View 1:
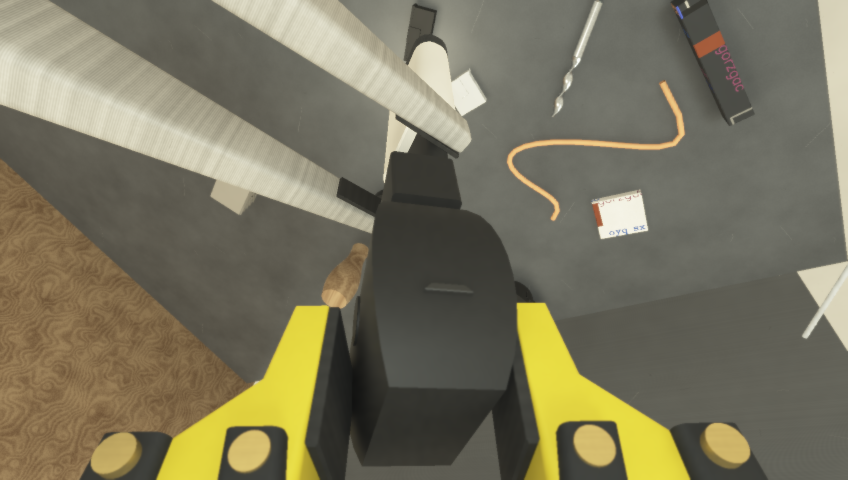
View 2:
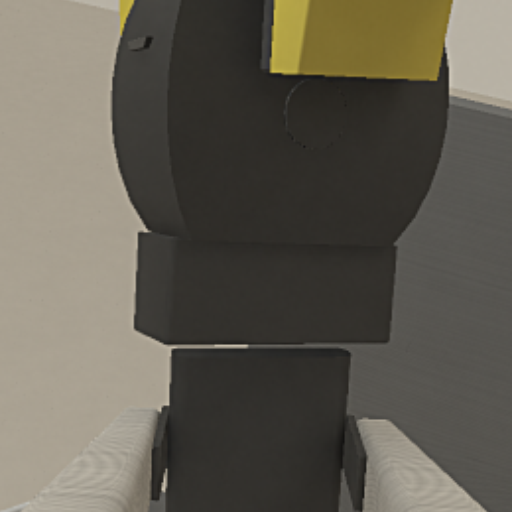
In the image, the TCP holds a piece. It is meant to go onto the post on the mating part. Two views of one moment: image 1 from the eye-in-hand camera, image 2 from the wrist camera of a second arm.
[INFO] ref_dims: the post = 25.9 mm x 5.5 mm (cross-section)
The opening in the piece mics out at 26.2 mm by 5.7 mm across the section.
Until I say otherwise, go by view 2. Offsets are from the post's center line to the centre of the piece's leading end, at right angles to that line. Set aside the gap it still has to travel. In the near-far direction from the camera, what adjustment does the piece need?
Move it farther from the camera.
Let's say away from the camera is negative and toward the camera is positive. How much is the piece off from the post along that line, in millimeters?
+3 mm
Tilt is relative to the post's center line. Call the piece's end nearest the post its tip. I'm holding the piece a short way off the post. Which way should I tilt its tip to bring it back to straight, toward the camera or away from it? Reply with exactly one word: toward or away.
away
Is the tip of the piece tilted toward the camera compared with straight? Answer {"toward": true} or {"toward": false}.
{"toward": true}
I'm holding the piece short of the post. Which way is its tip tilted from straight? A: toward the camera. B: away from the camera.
A
